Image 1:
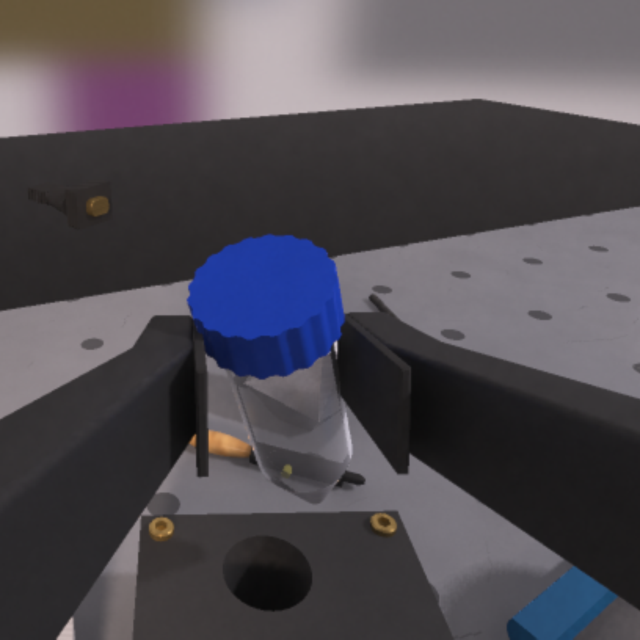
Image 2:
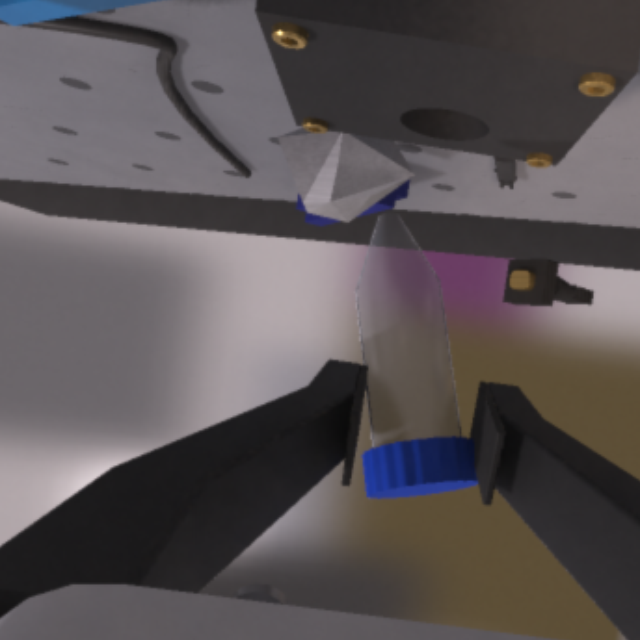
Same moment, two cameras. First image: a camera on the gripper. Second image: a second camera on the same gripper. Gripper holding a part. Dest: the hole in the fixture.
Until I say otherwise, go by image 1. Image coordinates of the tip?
(314, 493)

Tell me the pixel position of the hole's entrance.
(267, 570)

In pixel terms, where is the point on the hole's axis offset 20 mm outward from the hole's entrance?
(269, 504)

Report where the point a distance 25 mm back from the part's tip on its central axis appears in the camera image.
(297, 426)

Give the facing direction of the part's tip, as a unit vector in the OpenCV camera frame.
[0.27, 0.77, 0.58]

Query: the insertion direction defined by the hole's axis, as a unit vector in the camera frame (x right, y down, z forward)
[0.02, 0.93, 0.36]

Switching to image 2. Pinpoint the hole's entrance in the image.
(444, 125)

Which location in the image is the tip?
(388, 217)

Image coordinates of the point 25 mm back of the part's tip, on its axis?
(401, 318)

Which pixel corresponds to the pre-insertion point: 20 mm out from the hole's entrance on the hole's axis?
(432, 211)

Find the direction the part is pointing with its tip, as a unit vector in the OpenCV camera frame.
[-0.12, -0.97, 0.21]

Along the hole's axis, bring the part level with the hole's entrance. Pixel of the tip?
(402, 118)

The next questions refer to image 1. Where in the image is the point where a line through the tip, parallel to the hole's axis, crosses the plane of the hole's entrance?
(308, 570)

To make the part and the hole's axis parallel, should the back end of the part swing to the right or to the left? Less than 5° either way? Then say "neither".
Right

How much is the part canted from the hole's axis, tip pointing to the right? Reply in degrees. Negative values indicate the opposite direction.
11

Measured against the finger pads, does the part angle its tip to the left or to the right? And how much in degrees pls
14° right

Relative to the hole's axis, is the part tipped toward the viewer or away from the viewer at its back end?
Toward

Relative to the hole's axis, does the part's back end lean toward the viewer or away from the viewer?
Toward
